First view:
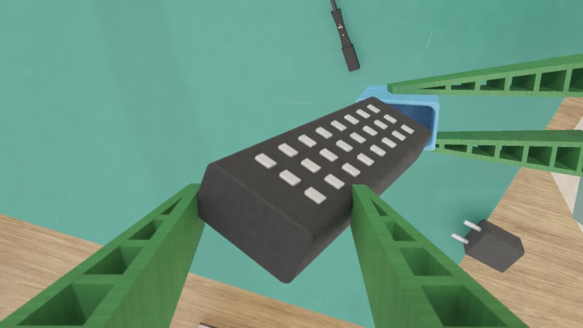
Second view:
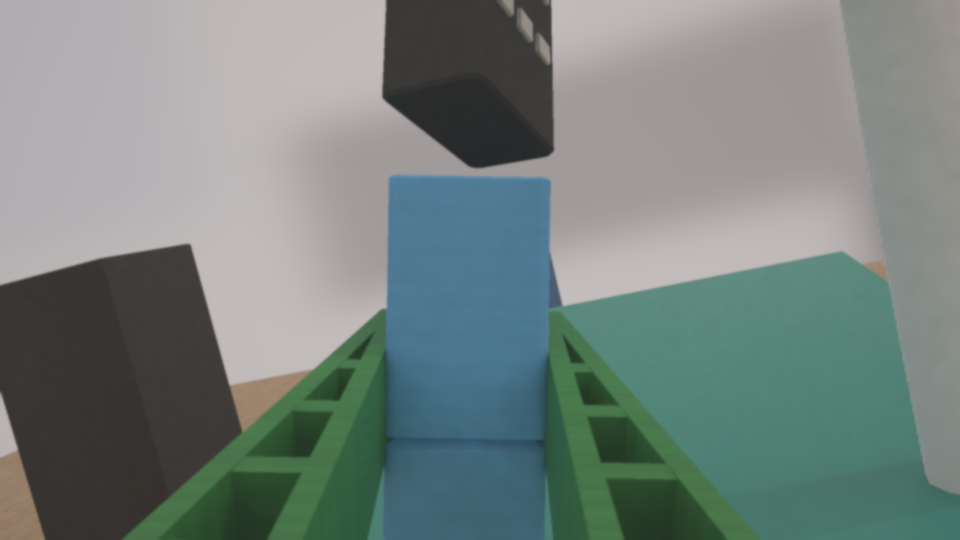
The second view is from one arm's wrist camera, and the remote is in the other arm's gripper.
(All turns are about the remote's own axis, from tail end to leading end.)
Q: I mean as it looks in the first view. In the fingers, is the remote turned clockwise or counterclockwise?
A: clockwise
